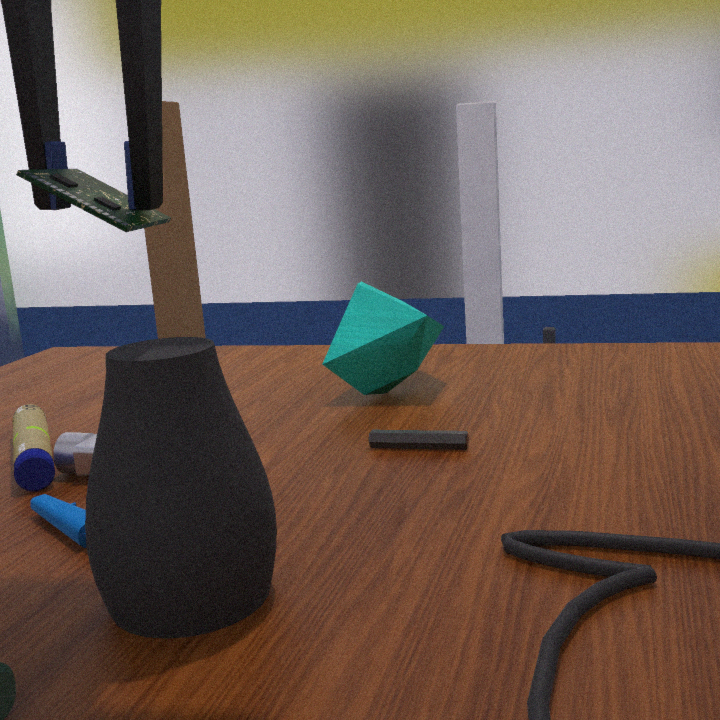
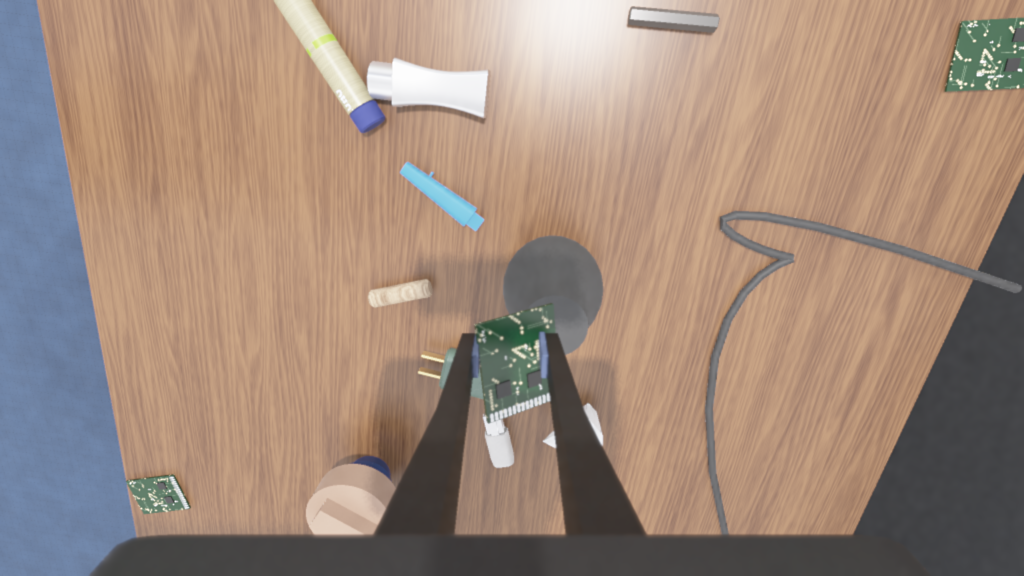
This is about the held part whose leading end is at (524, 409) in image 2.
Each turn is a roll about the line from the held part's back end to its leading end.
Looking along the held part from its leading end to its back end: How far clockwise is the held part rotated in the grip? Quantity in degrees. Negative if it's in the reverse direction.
28
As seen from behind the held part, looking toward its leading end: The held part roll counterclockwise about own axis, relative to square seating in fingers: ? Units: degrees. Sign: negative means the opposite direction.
28
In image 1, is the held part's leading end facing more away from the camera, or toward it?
Toward
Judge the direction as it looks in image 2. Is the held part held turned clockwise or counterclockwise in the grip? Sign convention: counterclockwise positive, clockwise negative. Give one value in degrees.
28
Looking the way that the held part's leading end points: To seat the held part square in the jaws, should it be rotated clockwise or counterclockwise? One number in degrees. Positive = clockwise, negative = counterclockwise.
28
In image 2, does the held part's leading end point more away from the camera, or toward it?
Away
